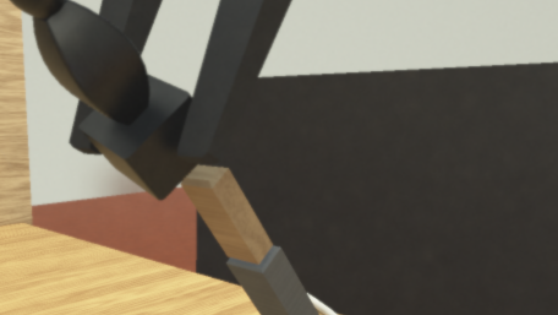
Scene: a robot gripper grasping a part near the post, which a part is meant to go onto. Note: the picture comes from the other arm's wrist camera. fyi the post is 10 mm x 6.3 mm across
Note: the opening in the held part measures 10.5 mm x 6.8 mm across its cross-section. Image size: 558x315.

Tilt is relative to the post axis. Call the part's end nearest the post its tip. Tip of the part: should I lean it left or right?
Left.
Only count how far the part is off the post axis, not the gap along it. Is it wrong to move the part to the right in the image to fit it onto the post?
No
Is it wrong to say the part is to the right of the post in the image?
Yes
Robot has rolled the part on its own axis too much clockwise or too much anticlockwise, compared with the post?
clockwise
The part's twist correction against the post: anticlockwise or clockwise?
The twist correction is anticlockwise.
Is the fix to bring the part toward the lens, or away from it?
Away from the lens, 3 mm.
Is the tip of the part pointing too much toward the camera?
No
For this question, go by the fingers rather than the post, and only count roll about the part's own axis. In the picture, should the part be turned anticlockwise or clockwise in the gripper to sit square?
anticlockwise
